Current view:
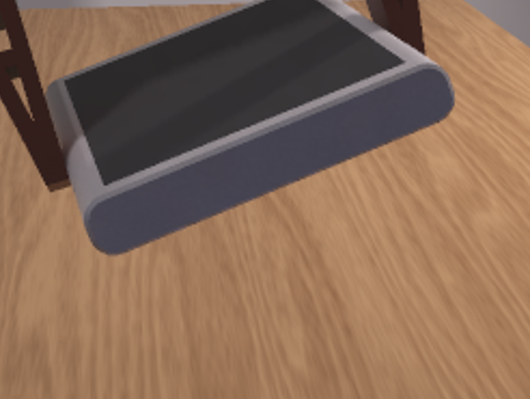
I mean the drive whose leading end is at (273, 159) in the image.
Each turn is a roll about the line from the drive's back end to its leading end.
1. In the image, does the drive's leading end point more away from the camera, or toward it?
toward
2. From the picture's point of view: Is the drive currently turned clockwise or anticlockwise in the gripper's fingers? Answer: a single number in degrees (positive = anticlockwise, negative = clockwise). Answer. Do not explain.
5
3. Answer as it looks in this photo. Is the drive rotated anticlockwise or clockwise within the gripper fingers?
anticlockwise
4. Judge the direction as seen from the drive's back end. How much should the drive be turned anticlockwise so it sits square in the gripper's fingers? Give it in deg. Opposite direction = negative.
5
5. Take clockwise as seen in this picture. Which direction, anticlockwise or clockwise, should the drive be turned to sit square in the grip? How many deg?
5° clockwise
